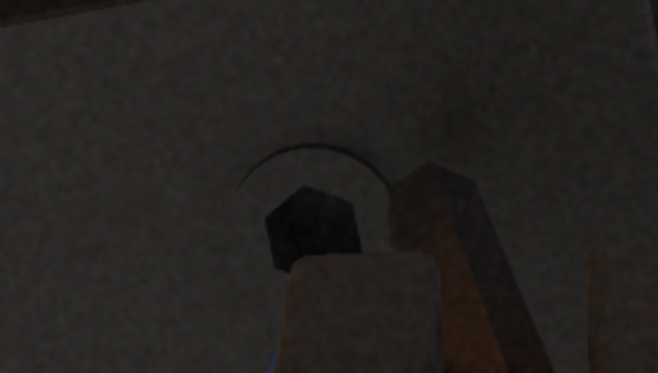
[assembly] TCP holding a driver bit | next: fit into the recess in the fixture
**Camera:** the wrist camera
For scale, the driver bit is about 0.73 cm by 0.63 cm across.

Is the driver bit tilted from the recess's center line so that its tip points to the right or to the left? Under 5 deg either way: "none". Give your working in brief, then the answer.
Tip at (431, 207)
20 mm back along its center line: (473, 329)
If it were straight, that would be at (412, 301)
The difference has a component of 67.6 px to the right
At about 16.07 px/mm, that's 67.6 / 16.07 = 4.2 mm
Its back end leans asin(4.2 / 20) = 12° that way, so its tip points to the left
Answer: Left

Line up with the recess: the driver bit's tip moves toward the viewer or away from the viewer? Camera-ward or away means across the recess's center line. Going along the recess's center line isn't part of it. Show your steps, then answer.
Tip at (431, 207), recess at (313, 235)
Gap along the axis ≈ 7.7 mm
Pushed straight in, it lands at (437, 176)
Its miss has a component of 91.4 px toward the viewer
Scale that way ≈ 12.92 px/mm
Offset = 91.4 / 12.92 = 7.1 mm
Answer: Away

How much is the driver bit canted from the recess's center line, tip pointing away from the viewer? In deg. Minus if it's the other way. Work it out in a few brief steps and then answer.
Tip at (431, 207)
20 mm back along its center line: (473, 329)
If it were straight, that would be at (412, 301)
The difference has a component of 11.3 px away from the viewer
At about 15.62 px/mm, that's 11.3 / 15.62 = 0.7 mm
Its back end leans asin(0.7 / 20) = 2° that way, so its tip points toward the viewer
Answer: -2

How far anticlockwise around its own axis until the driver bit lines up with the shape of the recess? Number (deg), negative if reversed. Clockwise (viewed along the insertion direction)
9

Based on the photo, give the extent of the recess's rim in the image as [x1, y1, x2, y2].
[265, 187, 361, 283]

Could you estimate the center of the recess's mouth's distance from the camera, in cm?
16.3 cm
